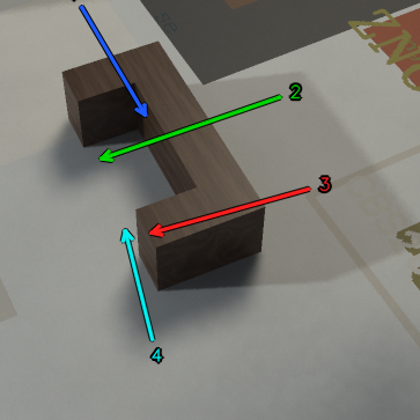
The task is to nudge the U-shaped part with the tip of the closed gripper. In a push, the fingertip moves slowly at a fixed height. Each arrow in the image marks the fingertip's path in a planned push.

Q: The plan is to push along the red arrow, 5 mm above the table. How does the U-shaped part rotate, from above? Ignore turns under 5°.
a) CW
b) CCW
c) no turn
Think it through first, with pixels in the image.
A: The push goes from (308, 189) to (151, 232).
In the image, it goes mostly left.
The center of mass is at (169, 154). Projected to the push's height, it's at (170, 168).
The push's line passes below the center of mass.
Pushing left, below the center of mass, turns it clockwise.
Answer: a
